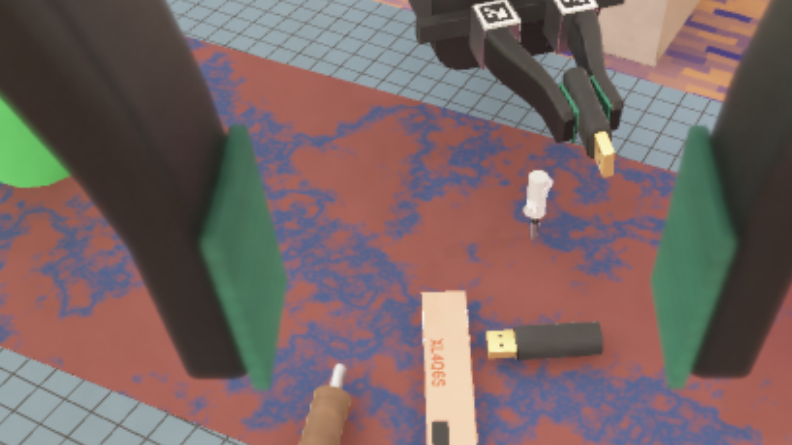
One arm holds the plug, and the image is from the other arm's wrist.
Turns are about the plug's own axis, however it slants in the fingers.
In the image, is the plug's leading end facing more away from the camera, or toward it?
Toward
